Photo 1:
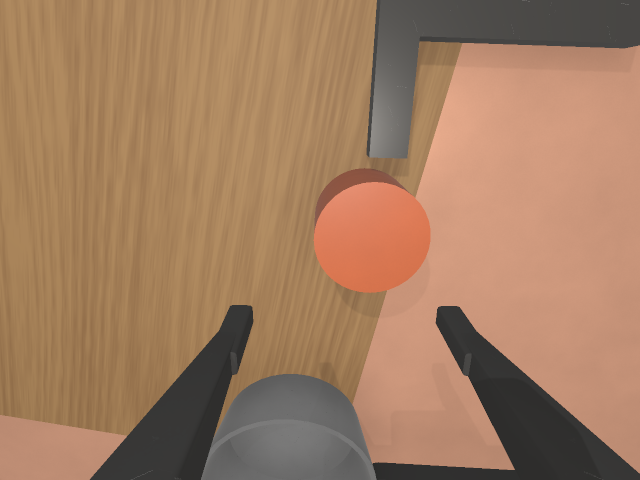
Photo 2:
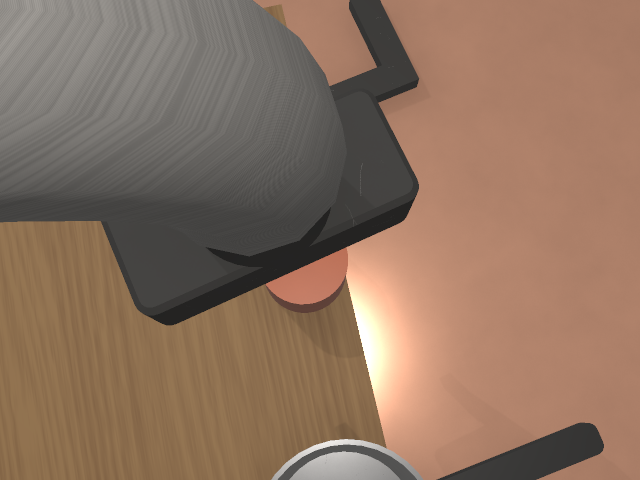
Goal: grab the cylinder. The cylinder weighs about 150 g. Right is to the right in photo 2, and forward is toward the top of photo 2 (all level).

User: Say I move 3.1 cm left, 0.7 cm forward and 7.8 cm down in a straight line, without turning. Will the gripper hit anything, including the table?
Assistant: Yes.
